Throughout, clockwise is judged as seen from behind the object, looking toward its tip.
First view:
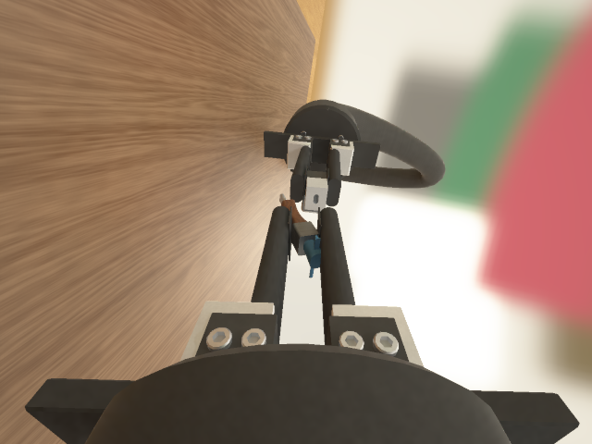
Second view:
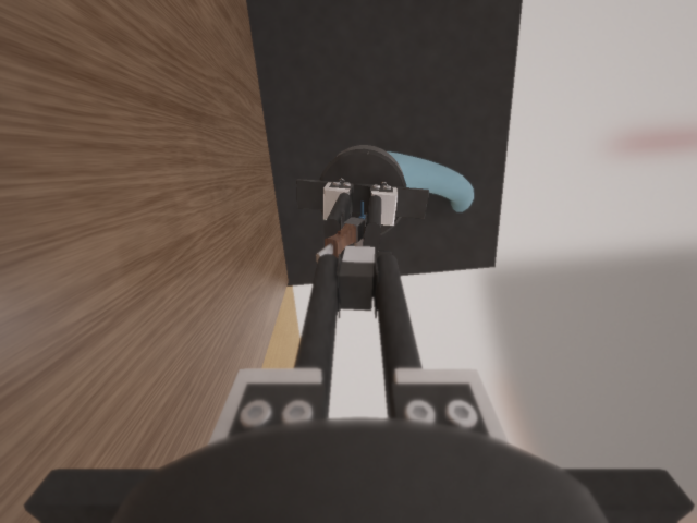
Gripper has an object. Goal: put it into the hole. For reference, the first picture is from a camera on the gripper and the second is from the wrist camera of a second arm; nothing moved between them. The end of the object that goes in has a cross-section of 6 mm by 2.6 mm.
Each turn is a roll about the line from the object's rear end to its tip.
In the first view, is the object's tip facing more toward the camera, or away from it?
Away
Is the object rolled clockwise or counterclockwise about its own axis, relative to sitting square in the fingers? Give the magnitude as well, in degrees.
Clockwise, 4 degrees
